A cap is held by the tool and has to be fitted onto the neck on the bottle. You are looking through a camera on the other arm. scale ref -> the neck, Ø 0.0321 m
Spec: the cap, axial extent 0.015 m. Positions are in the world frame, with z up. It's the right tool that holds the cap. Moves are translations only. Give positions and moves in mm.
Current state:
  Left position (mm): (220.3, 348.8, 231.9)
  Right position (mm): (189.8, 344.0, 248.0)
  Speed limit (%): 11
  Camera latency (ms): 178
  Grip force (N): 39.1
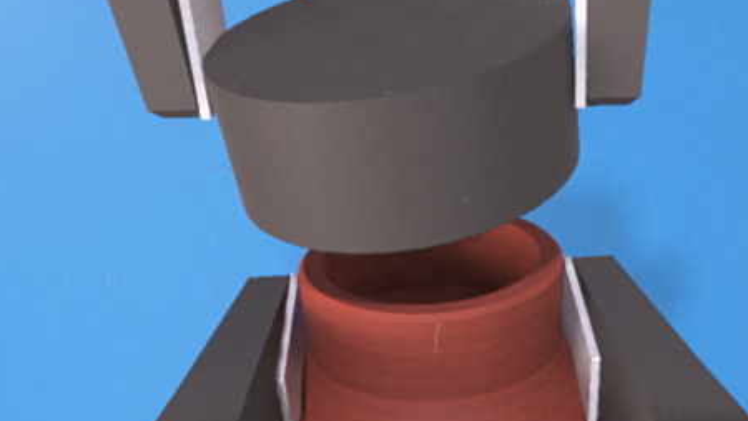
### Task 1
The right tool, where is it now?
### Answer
(189.8, 344.0, 248.0)
